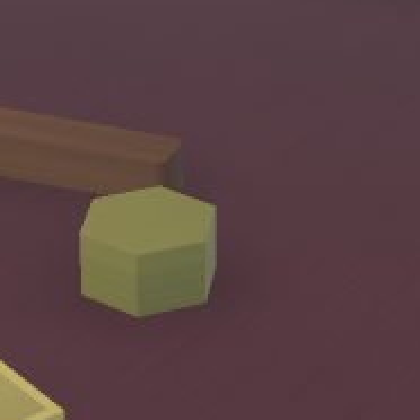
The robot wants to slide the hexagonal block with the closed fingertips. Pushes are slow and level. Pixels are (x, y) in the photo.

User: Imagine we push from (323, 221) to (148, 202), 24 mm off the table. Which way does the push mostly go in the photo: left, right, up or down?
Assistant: left

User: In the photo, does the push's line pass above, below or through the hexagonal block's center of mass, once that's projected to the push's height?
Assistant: Above it

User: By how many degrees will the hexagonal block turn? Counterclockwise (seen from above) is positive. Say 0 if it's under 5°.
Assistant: 48
